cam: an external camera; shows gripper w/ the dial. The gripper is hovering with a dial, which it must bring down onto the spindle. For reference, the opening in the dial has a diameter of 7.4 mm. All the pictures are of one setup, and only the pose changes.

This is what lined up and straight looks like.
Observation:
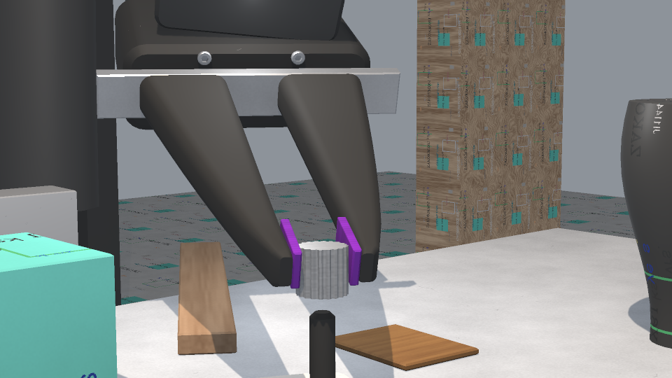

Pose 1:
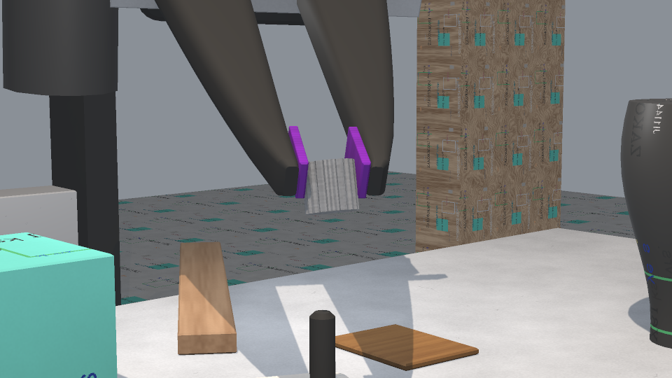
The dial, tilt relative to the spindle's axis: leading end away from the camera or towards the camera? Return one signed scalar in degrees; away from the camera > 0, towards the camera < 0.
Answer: -11
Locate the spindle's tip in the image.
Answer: [322, 311]
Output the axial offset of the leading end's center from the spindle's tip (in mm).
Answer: 28.2

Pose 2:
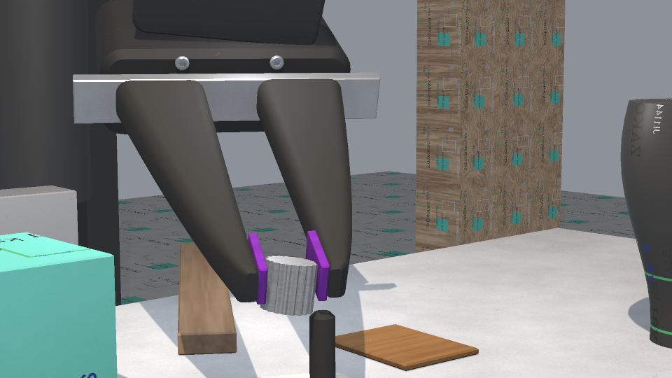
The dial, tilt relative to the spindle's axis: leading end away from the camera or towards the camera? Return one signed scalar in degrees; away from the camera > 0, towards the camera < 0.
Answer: -2
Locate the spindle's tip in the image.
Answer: [322, 311]
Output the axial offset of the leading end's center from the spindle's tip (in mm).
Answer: 1.2

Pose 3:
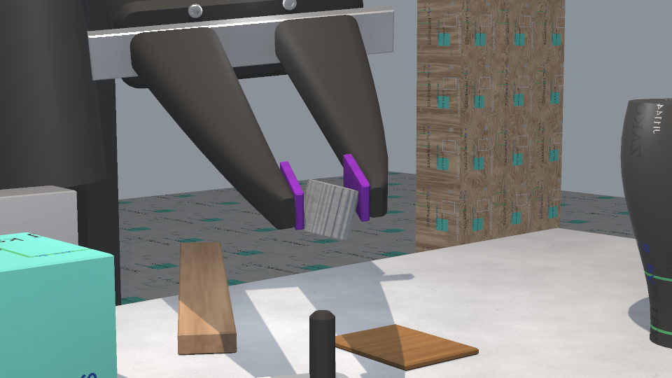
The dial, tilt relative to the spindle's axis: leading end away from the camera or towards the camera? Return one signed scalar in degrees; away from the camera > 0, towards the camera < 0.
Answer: -6
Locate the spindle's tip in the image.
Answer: [322, 311]
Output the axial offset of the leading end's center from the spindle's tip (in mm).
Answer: 21.6

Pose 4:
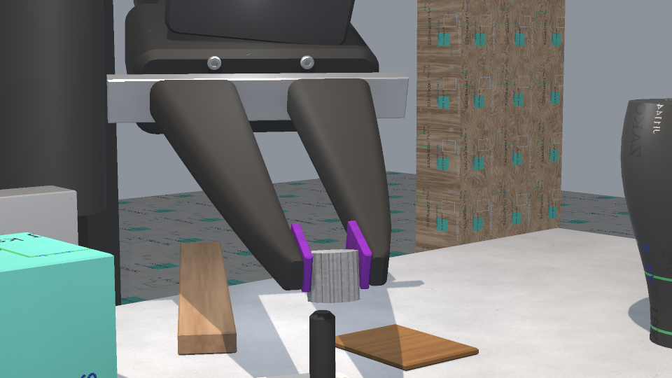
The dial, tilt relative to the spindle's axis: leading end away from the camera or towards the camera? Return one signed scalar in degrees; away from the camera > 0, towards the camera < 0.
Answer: -6
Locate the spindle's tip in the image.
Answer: [322, 311]
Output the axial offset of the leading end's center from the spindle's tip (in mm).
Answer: 3.0
